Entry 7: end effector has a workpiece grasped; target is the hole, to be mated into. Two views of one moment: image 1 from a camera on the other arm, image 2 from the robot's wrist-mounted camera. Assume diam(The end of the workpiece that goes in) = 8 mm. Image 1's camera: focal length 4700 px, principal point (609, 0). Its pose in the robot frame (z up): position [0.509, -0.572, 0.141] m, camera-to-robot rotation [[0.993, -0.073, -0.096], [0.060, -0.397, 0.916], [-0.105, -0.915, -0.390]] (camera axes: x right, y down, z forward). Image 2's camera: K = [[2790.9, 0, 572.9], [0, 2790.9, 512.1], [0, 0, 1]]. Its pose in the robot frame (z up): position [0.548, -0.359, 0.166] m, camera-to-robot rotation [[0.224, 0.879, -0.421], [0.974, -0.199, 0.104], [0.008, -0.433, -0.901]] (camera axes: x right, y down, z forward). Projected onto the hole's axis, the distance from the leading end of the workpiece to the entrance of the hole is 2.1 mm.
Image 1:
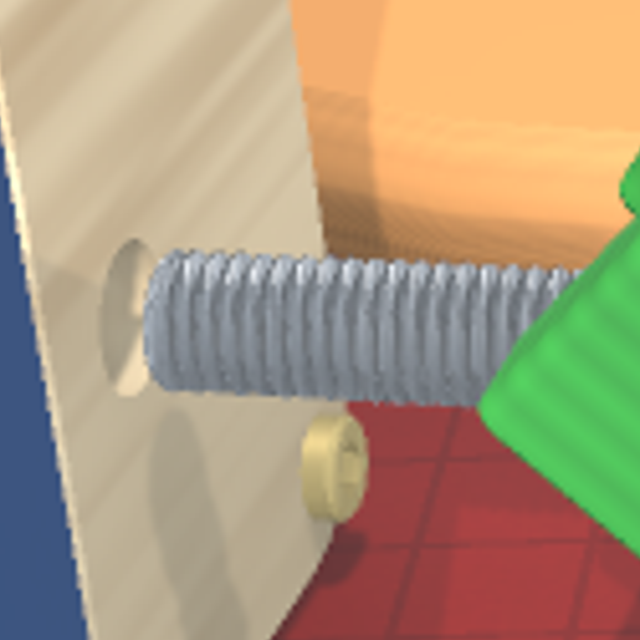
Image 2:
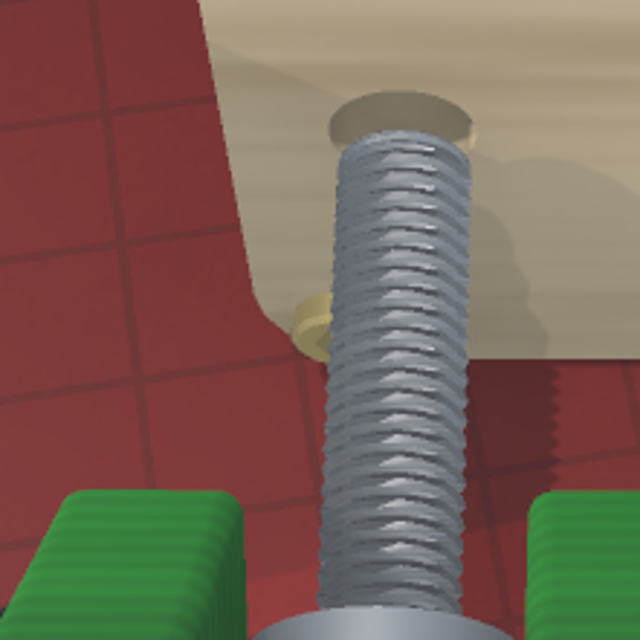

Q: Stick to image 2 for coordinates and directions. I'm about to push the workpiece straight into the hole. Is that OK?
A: Yes. It's lined up and straight, so push it straight in.
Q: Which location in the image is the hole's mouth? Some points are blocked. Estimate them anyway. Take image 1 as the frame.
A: (131, 318)
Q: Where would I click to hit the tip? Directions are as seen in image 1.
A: (168, 320)
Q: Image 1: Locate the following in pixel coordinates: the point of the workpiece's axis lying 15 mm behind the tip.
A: (430, 333)
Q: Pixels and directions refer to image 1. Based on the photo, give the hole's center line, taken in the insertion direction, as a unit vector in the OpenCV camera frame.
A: [-0.95, -0.02, 0.30]
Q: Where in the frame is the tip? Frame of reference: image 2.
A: (404, 164)
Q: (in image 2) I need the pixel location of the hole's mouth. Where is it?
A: (402, 132)
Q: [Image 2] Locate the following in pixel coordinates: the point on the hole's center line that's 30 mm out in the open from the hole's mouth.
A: (388, 603)
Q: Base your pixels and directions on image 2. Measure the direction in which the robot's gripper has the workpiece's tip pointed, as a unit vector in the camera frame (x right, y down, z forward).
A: [0.00, -0.90, 0.43]
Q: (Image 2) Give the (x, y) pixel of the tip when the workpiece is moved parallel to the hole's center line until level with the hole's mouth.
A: (405, 134)
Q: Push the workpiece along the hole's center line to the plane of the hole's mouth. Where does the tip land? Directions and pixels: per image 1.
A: (133, 318)
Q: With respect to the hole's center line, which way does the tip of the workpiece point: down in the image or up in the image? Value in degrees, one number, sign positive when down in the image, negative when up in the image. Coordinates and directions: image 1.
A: -1
